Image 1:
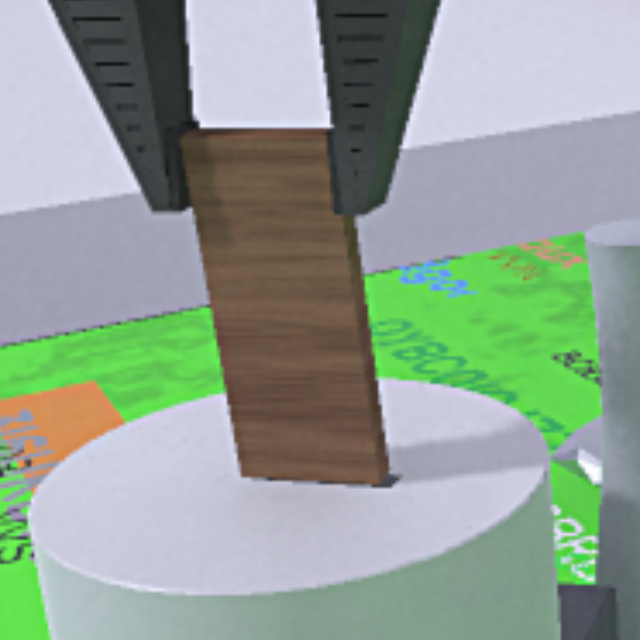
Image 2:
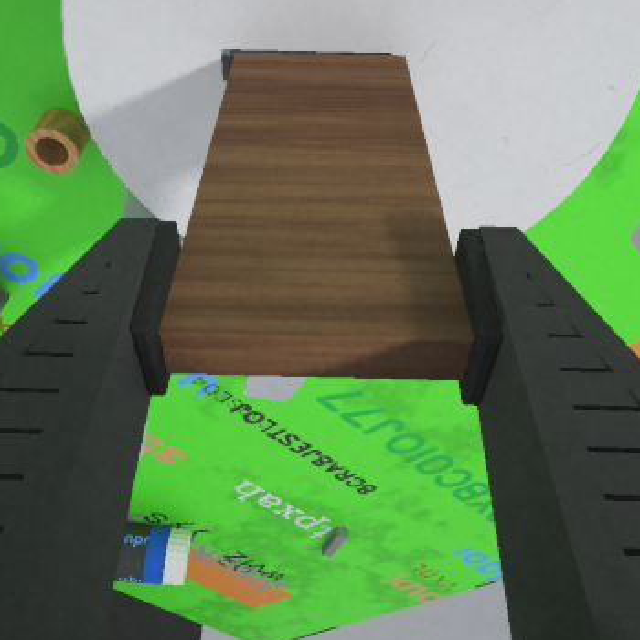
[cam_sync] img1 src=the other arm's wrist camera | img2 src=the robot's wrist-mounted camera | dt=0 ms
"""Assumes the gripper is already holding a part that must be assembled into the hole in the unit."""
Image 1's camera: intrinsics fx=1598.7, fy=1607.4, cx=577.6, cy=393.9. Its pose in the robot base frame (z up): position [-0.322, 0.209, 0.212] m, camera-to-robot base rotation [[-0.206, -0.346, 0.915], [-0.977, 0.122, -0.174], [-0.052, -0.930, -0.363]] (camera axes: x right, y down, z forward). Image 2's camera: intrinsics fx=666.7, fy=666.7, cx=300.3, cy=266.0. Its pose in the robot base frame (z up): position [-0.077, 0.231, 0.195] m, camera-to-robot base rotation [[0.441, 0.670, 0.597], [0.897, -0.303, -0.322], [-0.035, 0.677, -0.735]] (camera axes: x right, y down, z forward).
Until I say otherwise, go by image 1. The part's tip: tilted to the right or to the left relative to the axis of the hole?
Right
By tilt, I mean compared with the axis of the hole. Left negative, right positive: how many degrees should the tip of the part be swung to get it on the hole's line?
-2°
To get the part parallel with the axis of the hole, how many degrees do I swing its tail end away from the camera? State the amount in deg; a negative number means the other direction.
3
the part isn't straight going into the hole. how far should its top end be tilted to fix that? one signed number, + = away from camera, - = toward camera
+3°
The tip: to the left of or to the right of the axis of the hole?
Left
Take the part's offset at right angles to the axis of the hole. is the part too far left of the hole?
yes
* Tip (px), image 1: (315, 474)
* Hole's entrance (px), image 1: (326, 477)
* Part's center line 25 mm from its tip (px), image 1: (296, 357)
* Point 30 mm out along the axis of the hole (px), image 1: (309, 332)
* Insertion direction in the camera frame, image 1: [0.05, 0.93, 0.36]
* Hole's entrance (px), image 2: (306, 67)
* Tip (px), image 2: (319, 69)
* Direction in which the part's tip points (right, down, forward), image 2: [0.03, -0.63, 0.78]
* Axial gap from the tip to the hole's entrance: 0.4 mm
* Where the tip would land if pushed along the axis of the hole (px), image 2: (319, 68)
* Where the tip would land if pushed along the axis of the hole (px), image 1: (315, 476)
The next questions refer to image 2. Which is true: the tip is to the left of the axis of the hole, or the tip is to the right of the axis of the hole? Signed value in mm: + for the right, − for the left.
2.4
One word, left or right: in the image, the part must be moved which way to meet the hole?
left
